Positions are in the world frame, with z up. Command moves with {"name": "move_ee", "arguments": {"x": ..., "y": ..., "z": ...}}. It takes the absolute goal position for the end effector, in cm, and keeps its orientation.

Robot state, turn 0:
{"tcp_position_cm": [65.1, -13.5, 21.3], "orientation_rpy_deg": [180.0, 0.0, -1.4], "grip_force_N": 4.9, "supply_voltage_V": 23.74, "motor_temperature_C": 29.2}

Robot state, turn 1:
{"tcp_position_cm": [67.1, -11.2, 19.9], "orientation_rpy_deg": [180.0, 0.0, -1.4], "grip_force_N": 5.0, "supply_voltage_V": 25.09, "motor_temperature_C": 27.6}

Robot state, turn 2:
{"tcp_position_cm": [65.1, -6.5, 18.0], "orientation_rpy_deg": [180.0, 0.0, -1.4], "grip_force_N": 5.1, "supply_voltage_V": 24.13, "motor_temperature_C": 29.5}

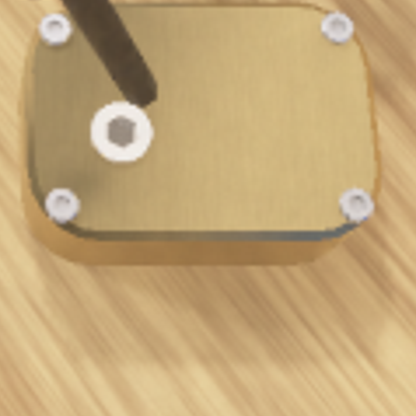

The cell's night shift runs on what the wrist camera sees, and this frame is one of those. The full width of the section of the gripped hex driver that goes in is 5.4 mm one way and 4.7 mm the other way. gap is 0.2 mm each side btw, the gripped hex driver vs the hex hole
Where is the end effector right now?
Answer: [65.1, -6.5, 18.0]
